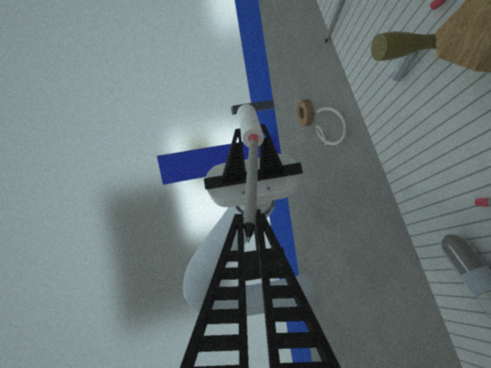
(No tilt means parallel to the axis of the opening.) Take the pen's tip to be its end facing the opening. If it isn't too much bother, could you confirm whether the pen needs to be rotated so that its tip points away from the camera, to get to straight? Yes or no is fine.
No
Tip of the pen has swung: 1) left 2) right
2
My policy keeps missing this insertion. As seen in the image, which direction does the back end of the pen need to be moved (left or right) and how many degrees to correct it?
Right, 8 degrees
